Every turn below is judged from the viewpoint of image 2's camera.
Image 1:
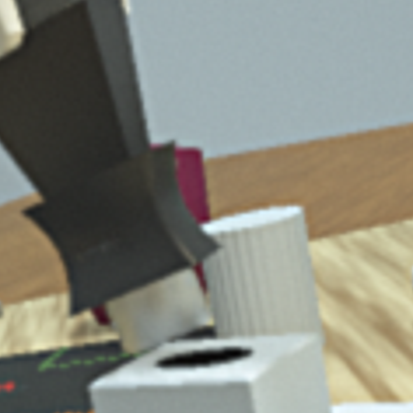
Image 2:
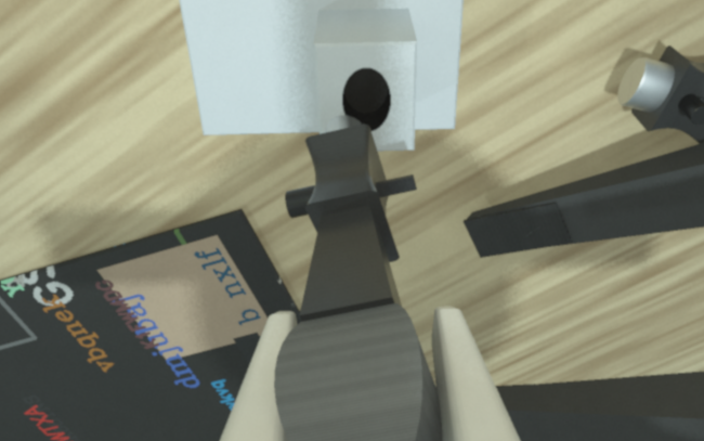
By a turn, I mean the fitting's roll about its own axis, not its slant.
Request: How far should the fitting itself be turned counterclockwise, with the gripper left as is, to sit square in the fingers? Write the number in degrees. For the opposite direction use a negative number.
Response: -12
